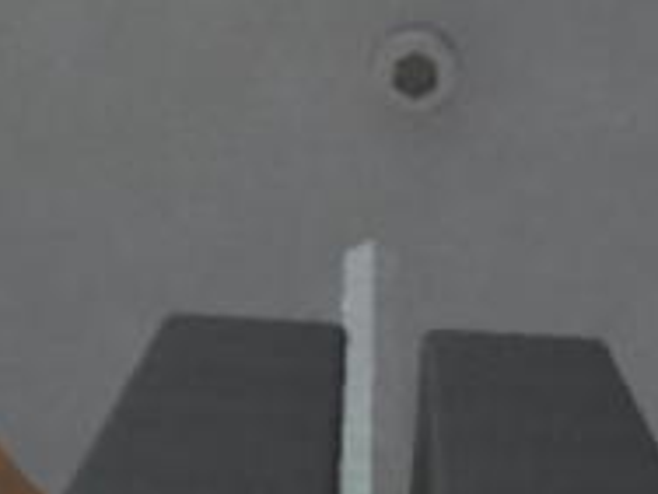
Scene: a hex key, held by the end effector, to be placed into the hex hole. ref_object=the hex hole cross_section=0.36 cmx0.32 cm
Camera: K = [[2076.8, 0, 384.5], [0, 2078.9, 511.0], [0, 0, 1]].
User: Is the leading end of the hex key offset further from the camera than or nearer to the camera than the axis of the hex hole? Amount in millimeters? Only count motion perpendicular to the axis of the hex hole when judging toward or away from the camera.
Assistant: 0.2 mm nearer
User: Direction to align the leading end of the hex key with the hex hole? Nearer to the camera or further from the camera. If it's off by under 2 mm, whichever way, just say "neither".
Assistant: neither
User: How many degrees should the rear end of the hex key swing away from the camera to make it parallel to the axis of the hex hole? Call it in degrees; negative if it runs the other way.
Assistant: 0
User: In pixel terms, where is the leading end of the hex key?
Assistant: [370, 266]
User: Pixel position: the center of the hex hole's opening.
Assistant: [415, 75]
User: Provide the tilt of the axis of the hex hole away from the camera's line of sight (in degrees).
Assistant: 15
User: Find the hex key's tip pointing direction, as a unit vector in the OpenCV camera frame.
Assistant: [0.00, -0.46, 0.89]
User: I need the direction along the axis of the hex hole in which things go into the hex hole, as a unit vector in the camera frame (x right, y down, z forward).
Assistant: [0.00, -0.46, 0.89]
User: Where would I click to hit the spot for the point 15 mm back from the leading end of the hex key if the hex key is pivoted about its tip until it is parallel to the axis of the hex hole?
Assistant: [368, 375]
